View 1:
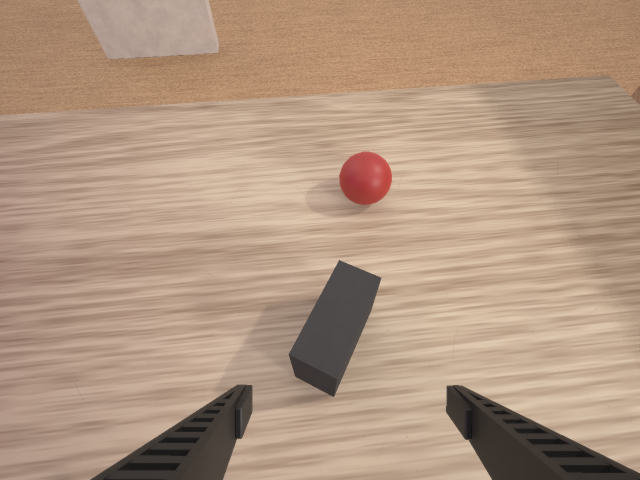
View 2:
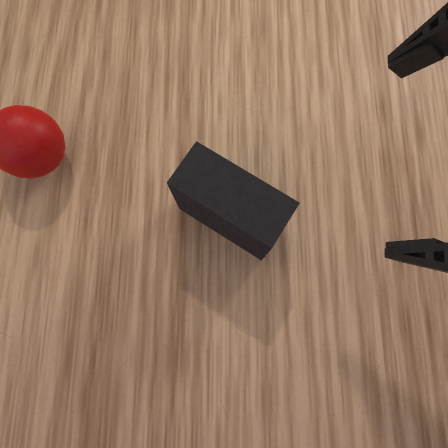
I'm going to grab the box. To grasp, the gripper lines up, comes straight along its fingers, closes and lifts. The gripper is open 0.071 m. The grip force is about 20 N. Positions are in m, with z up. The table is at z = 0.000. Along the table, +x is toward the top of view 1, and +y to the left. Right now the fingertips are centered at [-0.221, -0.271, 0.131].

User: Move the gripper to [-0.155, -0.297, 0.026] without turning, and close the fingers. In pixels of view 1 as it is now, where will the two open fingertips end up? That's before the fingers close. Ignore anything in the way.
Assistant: [322, 323] and [419, 324]

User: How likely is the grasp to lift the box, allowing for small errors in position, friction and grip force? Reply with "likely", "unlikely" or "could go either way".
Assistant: unlikely
